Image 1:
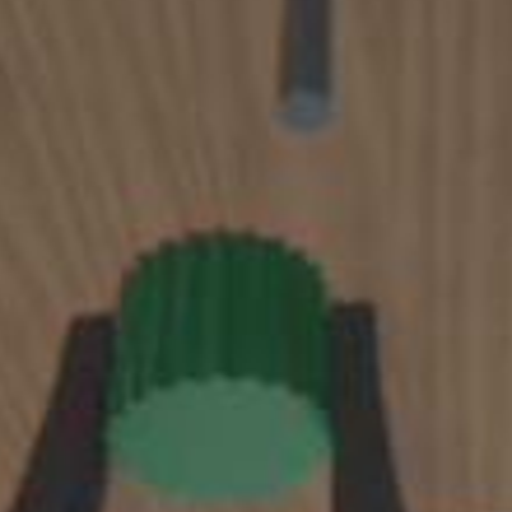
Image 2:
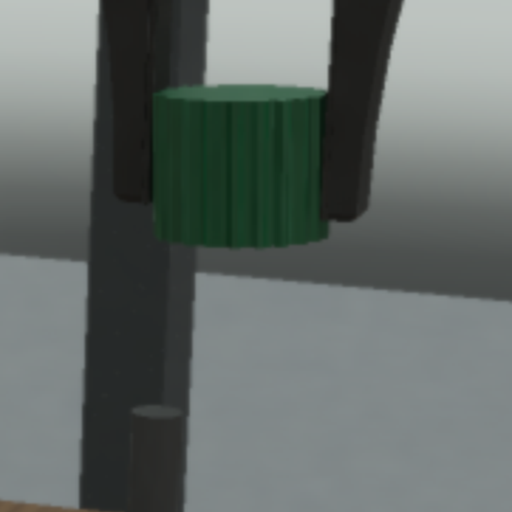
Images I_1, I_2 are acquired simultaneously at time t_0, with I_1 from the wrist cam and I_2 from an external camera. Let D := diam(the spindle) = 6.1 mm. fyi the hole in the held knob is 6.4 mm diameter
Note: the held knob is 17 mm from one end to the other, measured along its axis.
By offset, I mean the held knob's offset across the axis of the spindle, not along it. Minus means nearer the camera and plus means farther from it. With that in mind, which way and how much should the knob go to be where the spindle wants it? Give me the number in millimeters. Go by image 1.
-6 mm
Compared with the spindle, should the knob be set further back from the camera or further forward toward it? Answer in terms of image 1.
Further forward
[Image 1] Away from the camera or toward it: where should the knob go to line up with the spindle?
Toward it
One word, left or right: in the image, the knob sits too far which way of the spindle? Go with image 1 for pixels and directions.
left
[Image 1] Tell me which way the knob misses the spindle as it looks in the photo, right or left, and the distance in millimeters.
Left, 7 millimeters
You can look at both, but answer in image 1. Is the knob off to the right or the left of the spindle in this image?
The left
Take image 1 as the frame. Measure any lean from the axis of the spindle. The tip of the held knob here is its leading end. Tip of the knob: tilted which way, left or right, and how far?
3° to the left
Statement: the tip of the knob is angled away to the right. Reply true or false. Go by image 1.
false
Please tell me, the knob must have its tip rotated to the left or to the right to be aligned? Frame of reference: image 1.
To the right.
